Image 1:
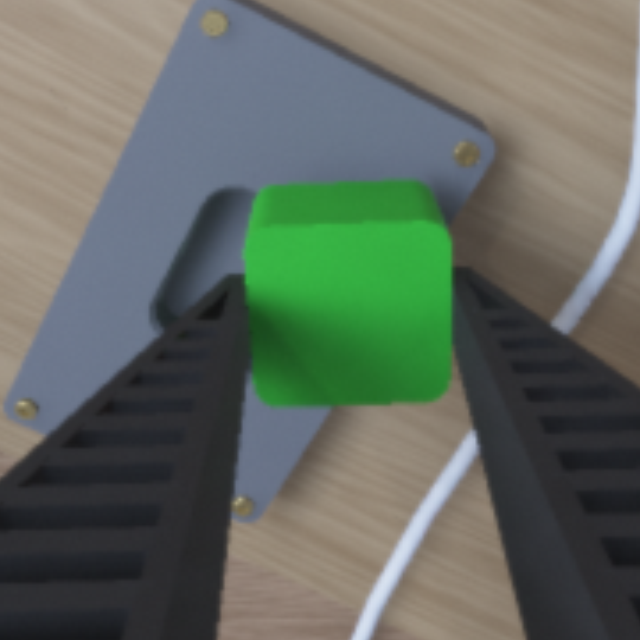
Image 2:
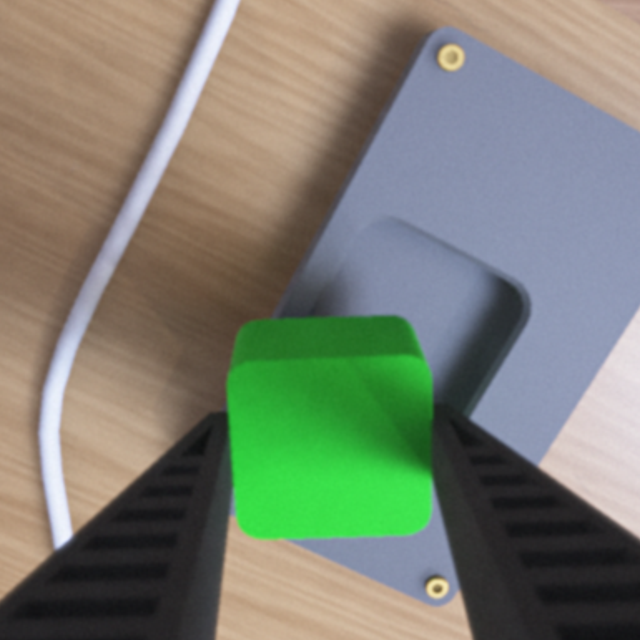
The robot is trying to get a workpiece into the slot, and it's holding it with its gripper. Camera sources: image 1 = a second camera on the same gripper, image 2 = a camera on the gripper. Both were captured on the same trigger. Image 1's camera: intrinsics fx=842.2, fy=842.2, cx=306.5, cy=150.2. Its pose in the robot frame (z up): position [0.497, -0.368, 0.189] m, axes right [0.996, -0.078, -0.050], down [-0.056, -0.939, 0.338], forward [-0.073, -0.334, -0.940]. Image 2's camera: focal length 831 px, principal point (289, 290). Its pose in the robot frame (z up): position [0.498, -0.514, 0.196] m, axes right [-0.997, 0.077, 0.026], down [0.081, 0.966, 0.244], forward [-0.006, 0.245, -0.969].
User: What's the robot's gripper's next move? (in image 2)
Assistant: Swing the workpiece's back end 3° right, pivoting on its leading end. Turn it 30° clockwise, as seen from its back end. Shift the workpiece 21 mm right and 5 mm closer to the camera. Then guide it straight in.
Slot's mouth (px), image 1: (264, 296)
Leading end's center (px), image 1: (345, 265)
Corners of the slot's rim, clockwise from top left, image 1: (221, 181), (389, 264), (303, 401), (144, 326)
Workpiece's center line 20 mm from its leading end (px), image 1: (349, 311)
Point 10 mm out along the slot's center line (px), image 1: (259, 320)
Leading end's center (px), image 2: (327, 399)
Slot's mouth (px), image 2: (408, 335)
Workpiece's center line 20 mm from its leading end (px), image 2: (330, 444)
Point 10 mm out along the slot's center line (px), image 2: (416, 350)
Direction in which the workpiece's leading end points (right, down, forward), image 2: [0.01, -0.29, 0.96]
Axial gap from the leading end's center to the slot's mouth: 7 mm
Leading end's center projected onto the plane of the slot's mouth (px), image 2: (325, 387)
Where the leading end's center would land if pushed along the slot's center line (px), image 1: (346, 250)
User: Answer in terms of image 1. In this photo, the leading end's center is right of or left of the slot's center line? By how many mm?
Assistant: Right, 17 mm
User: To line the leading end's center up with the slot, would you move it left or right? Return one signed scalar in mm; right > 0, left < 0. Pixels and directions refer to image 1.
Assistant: -17
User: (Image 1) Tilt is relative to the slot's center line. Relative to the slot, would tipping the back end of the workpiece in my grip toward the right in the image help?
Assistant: No
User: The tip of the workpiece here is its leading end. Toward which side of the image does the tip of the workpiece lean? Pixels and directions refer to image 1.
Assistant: Left
